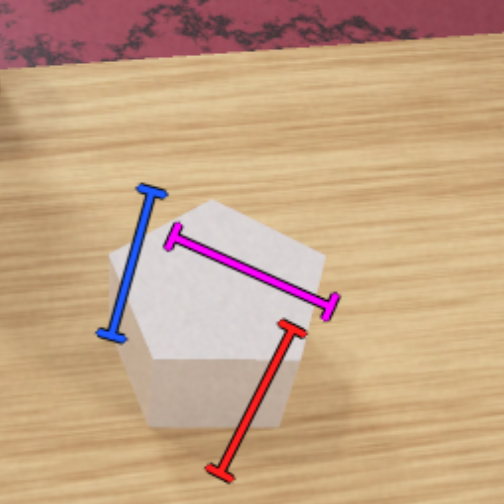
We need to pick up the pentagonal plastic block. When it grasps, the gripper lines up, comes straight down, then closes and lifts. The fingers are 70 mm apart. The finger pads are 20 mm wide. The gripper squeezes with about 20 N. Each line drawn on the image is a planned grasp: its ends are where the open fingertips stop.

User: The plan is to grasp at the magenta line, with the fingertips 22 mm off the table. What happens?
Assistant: It's held firmly, and lifts cleanly.
